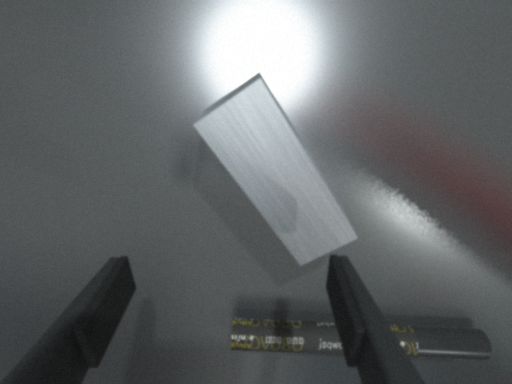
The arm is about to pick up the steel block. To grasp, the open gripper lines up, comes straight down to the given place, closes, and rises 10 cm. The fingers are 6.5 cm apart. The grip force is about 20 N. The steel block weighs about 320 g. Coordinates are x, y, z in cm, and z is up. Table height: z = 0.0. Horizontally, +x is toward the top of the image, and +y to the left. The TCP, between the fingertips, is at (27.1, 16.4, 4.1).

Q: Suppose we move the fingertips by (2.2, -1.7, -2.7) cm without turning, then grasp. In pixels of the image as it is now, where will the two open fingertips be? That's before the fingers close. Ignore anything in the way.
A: (192, 178) and (363, 177)

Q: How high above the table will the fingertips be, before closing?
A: 1.4 cm

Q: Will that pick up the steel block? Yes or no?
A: Yes

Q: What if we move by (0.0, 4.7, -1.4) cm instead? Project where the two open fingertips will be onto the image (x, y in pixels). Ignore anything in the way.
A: (22, 245) and (193, 244)
